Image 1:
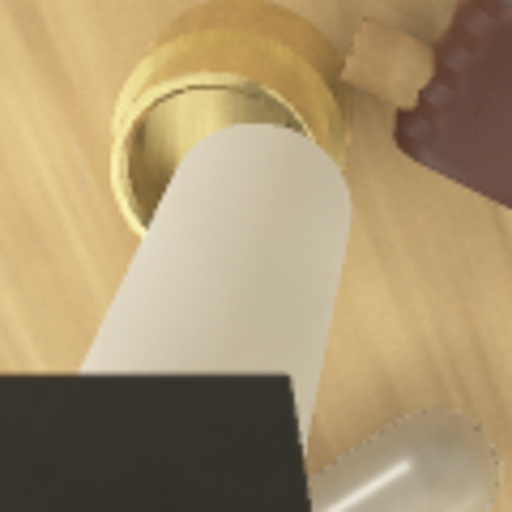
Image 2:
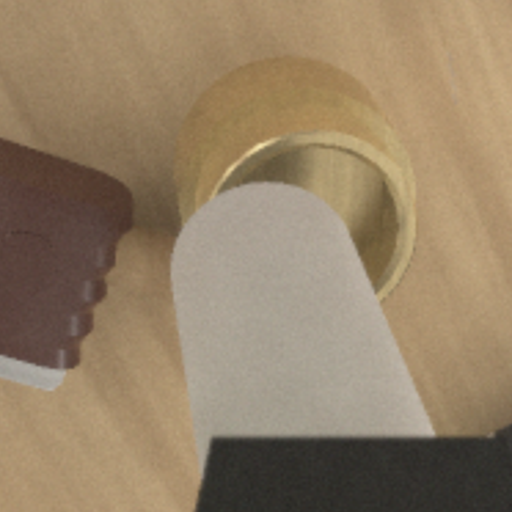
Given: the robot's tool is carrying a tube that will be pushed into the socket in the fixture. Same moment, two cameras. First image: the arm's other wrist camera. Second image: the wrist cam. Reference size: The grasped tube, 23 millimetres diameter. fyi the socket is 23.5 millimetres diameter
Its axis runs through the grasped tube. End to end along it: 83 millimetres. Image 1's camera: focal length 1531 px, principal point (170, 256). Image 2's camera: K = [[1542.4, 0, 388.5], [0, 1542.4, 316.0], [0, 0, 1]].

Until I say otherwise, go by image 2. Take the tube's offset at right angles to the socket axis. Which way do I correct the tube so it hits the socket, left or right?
right
